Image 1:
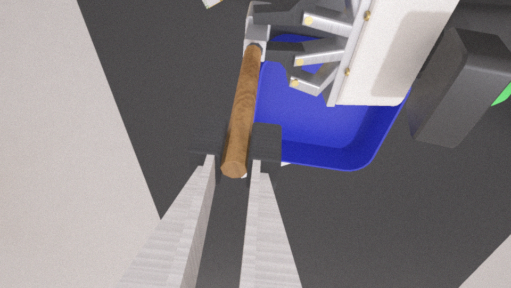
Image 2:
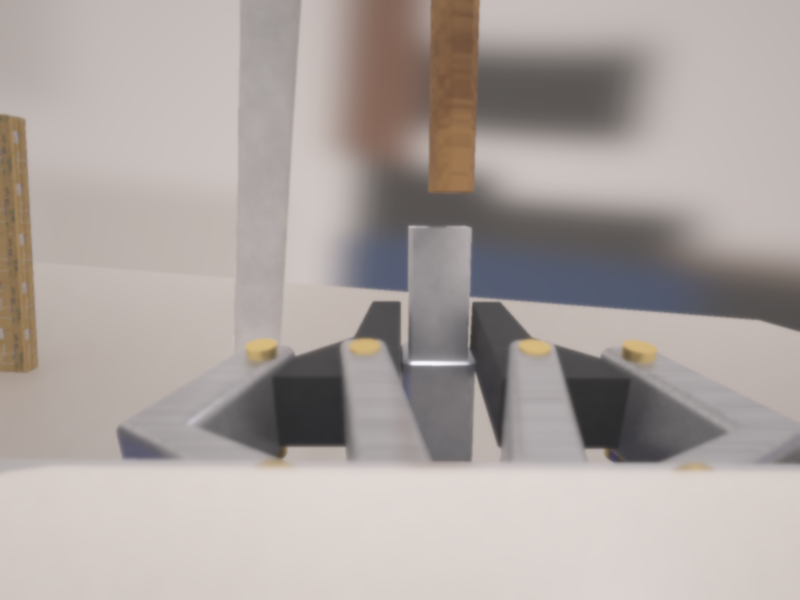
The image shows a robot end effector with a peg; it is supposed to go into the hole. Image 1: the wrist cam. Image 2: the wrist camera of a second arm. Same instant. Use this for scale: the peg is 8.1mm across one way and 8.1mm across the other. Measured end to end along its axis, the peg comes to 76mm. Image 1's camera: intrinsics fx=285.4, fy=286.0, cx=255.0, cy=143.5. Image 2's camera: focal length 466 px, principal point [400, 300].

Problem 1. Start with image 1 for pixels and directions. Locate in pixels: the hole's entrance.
[254, 50]
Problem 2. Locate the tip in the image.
[253, 52]
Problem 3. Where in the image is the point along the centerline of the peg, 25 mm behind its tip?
[248, 80]
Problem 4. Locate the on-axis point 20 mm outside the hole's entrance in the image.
[251, 71]
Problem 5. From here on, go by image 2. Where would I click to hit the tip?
[451, 192]
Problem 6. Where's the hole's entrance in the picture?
[438, 226]
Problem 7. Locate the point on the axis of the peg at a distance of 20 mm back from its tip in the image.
[453, 81]
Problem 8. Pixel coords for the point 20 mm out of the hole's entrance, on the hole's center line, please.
[440, 118]
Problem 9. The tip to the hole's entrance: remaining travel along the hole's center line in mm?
6.5 mm
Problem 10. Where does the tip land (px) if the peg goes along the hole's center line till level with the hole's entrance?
[450, 226]
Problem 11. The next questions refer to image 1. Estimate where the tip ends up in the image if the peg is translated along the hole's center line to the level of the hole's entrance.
[254, 46]
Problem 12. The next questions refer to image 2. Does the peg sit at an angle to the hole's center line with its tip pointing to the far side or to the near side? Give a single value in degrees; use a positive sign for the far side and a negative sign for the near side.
0
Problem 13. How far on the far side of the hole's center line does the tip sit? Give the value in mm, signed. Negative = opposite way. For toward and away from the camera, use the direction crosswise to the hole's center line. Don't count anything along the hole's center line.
0.6
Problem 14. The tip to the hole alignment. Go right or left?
left
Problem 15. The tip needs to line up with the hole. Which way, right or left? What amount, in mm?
2.3 mm left
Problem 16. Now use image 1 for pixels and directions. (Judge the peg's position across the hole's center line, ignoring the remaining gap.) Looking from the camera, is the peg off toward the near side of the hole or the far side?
Near side
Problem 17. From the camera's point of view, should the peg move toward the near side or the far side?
Toward the far side.
